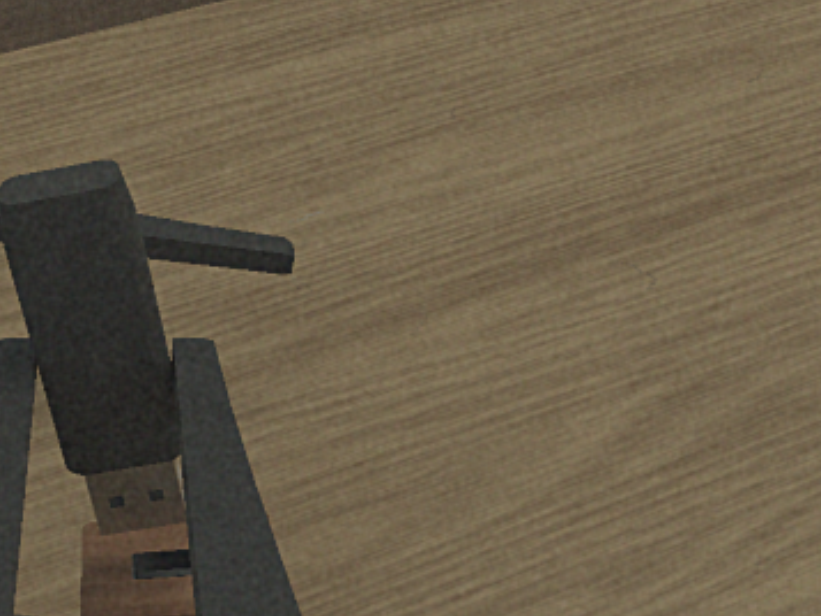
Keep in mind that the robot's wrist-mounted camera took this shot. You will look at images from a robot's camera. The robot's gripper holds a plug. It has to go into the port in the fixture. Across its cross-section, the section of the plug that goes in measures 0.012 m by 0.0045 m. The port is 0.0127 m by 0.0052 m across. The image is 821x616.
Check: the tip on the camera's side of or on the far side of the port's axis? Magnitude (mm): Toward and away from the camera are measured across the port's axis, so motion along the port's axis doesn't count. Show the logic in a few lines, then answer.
Tip at [144, 517], port at [178, 563]
Gap along the axis ≈ 7.5 mm
Pushed straight in, it lands at [148, 562]
Its miss has a component of 2.7 px away from the camera
Scale that way ≈ 5.21 px/mm
Offset = 2.7 / 5.21 = 0.5 mm
Answer: far side, 0.5 mm
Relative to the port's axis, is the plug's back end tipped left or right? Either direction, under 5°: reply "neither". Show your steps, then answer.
Tip at [144, 517]
50 mm back along its center line: [64, 206]
If it were straight, that would be at [113, 180]
The difference has a component of 49.7 px left
At about 8.34 px/mm, that's 49.7 / 8.34 = 6.0 mm
Its back end leans asin(6.0 / 50) = 7° that way, so its tip points right
Answer: left
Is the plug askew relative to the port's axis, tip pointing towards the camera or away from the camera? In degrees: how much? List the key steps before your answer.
If it were straight, the plug would be seen about 51° from end-on
It's seen about 46° from end-on
Its back end leans 51 - 46 = 5° towards the camera, so its tip points away from the camera
Answer: away, 5°
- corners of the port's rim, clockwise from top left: [131, 553], [223, 546], [226, 573], [132, 580]
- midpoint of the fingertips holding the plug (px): [104, 351]
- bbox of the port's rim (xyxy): [131, 546, 226, 580]
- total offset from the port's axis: 4.1 mm
